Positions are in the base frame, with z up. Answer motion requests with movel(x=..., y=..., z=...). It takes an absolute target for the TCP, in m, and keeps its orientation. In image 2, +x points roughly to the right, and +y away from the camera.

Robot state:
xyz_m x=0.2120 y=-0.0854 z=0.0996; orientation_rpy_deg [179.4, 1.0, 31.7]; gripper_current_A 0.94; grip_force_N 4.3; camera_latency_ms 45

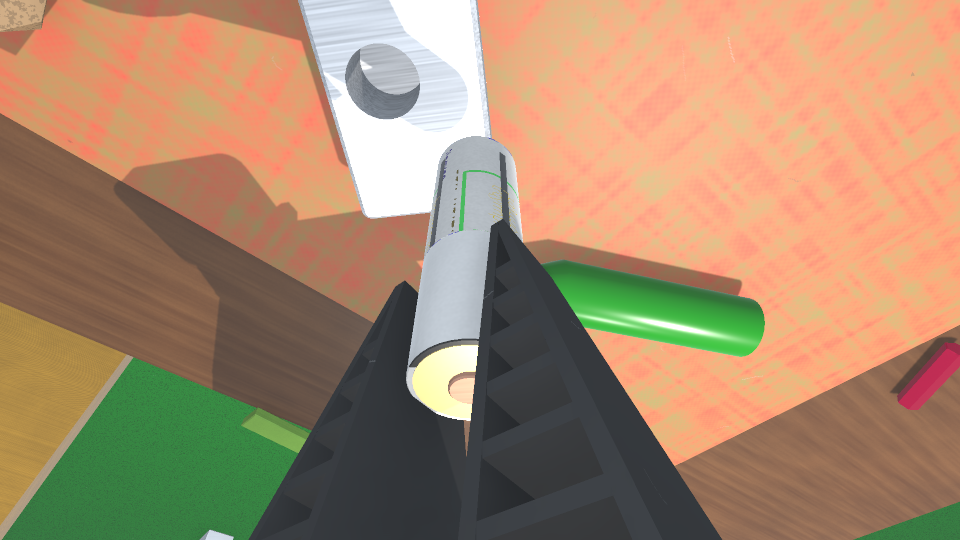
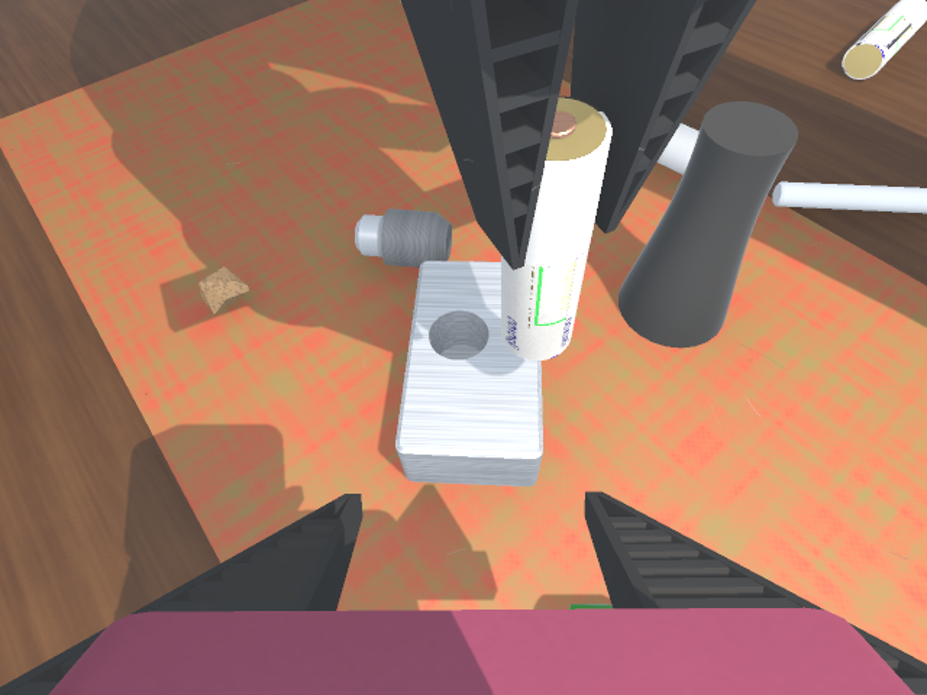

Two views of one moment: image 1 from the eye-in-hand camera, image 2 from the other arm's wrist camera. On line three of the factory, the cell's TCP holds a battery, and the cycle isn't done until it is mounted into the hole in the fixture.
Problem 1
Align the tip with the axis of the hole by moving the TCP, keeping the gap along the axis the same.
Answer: movel(x=0.1857, y=-0.0684, z=0.0996)
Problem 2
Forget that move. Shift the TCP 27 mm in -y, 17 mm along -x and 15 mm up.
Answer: movel(x=0.1950, y=-0.1124, z=0.1146)
